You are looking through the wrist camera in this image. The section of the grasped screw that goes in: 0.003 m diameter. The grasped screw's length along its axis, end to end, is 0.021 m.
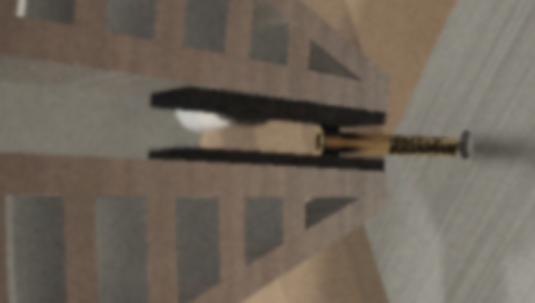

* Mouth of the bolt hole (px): [465, 144]
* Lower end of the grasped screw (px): [454, 147]
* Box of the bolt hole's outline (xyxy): [458, 130, 472, 159]
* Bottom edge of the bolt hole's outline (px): [465, 159]
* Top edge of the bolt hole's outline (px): [466, 130]
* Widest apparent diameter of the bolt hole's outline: 29 px
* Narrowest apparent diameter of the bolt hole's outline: 14 px
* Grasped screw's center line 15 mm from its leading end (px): [358, 143]
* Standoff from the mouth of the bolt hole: 2 mm
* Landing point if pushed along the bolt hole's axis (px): [465, 147]
